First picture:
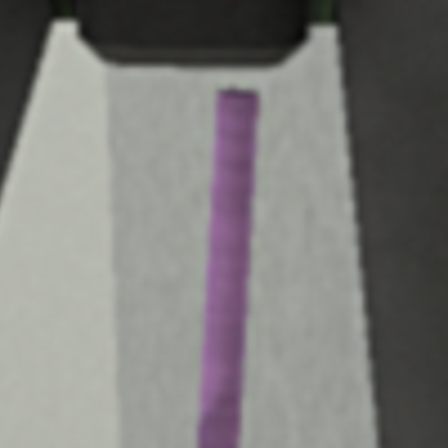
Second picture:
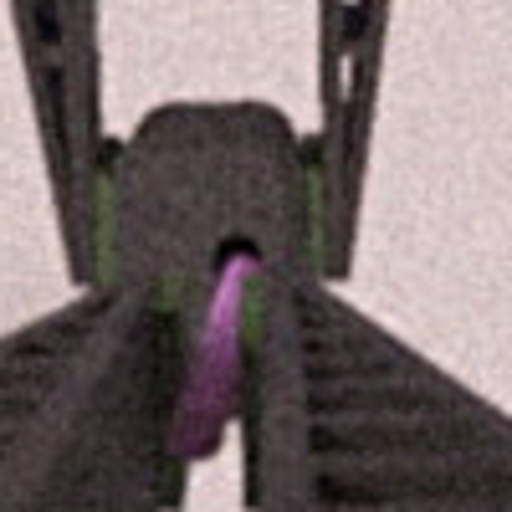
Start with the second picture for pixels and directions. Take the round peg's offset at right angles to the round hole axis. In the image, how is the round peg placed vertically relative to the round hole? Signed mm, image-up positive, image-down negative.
-1.1 mm

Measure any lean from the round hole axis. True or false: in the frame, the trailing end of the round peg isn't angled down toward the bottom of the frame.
True

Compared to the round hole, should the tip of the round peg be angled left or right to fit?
Left.

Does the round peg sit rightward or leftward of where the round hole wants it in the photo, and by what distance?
Rightward, 1.0 mm

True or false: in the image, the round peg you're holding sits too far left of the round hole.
False

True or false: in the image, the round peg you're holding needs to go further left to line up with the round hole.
True
